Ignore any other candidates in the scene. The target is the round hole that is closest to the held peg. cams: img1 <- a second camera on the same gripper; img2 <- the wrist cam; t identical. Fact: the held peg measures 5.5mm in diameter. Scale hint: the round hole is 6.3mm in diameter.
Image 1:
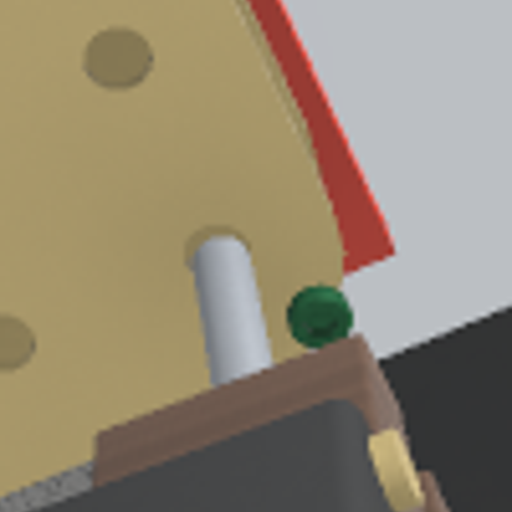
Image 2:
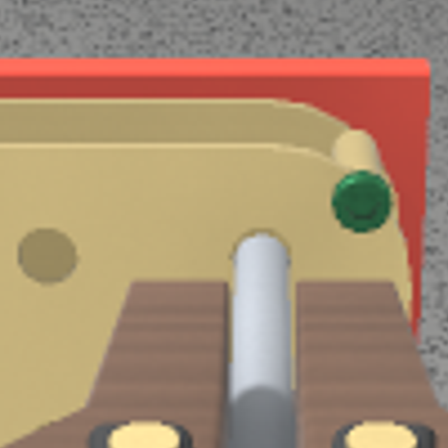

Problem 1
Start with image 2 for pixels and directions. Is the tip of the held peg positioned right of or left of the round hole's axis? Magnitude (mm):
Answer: 0.0 mm
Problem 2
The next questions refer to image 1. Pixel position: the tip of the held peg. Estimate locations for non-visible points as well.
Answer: (220, 260)
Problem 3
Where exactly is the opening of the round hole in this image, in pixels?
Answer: (216, 253)
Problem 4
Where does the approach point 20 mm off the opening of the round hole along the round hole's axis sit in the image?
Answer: (238, 372)
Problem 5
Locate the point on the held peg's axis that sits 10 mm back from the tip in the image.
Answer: (231, 317)
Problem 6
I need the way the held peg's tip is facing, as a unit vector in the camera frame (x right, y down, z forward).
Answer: [-0.04, -0.35, 0.93]
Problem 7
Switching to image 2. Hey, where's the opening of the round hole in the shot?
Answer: (261, 256)
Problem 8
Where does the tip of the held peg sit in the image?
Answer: (261, 258)
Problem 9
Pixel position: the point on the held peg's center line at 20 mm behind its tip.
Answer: (262, 336)
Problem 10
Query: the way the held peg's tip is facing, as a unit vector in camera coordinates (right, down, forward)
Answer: [0.00, -0.45, 0.89]
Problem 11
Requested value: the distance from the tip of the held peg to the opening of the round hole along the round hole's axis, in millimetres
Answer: 1.5
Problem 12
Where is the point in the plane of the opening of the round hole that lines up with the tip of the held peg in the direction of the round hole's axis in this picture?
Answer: (261, 253)
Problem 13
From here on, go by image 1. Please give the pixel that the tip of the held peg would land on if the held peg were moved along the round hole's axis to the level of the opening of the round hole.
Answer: (219, 252)
